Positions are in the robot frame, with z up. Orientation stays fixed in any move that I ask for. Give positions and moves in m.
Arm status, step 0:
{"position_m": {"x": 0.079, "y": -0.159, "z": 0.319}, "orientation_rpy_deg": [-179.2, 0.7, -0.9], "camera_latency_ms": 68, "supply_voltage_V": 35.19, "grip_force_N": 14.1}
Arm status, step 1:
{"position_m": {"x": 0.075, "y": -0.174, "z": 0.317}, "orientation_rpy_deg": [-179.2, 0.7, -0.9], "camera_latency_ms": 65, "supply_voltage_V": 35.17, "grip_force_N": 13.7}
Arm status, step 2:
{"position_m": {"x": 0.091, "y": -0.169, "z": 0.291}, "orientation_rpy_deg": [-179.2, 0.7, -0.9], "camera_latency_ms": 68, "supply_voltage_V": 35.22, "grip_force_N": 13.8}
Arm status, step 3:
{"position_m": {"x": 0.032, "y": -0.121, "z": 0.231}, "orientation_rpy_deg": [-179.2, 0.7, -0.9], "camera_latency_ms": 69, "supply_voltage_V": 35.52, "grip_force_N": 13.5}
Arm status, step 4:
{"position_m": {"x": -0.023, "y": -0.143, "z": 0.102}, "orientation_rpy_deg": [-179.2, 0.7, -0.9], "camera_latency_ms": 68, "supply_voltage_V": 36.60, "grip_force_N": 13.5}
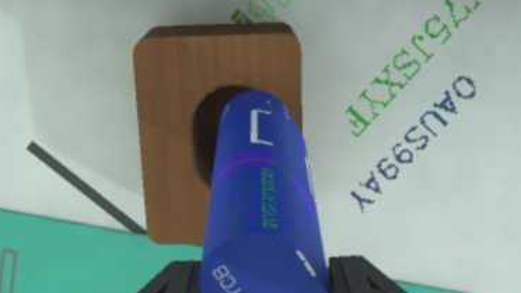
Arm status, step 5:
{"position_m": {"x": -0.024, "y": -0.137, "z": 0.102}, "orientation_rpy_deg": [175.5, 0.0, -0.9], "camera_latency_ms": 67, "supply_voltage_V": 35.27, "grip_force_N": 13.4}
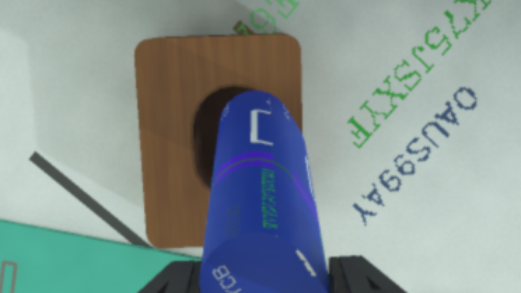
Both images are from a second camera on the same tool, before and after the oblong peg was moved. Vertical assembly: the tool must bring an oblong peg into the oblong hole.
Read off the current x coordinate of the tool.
-0.024

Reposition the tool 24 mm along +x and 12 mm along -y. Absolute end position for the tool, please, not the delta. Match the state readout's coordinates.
{"x": 0.000, "y": -0.149, "z": 0.102}
